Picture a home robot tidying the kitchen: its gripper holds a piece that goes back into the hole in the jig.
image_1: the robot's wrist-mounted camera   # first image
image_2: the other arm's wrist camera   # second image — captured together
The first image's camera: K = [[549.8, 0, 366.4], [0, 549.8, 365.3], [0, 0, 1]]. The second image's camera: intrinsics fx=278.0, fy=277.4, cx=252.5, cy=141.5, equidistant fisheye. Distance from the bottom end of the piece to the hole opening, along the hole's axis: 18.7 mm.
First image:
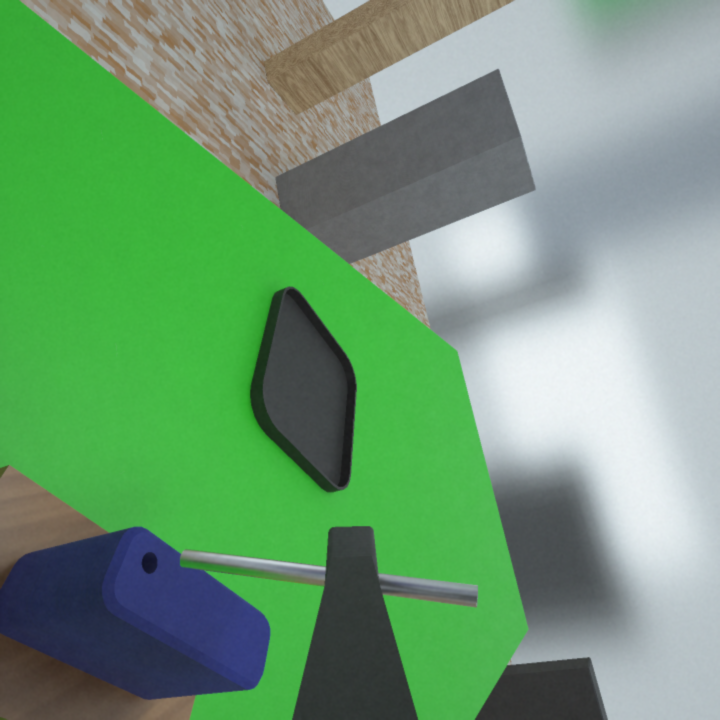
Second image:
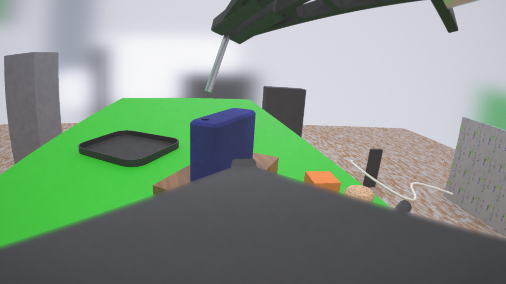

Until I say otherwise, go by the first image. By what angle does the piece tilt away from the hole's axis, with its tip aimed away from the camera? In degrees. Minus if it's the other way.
-10
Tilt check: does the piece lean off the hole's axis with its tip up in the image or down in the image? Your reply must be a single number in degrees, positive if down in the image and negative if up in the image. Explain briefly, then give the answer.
Tip at (184, 558)
50 mm back along its center line: (399, 586)
If it were straight, that would be at (381, 516)
The difference has a component of 74.7 px down in the image
At about 5.22 px/mm, that's 74.7 / 5.22 = 14.3 mm
Its tail end leans asin(14.3 / 50) = 17° that way, so its tip points up in the image
Answer: -17
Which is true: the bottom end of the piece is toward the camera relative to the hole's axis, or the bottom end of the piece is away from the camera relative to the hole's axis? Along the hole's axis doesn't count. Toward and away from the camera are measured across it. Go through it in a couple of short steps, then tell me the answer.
The first image: tip at (184, 558), hole at (149, 562)
The second image: tip at (208, 91), hole at (205, 119)
Let g be the gap along the axis, d the offset away from the first image's camera, and s the offset downward in the first image
s ≈ 0.6 mm
In the first image it looks 7.5 mm out along the axis: 0.7 g + 0.71 d = 7.5
In the second image it looks 16.7 mm out along the axis: 0.98 g + 0.21 d + 0.01 s = 16.7
Solving: g = 18.7 mm, d = -7.9 mm
Answer: toward
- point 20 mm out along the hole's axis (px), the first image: (212, 549)
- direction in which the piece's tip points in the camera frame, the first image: [-0.97, -0.03, 0.25]
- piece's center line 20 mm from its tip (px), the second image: (218, 59)
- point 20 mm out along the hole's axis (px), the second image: (206, 88)
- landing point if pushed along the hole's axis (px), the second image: (207, 122)
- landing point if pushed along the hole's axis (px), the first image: (124, 570)
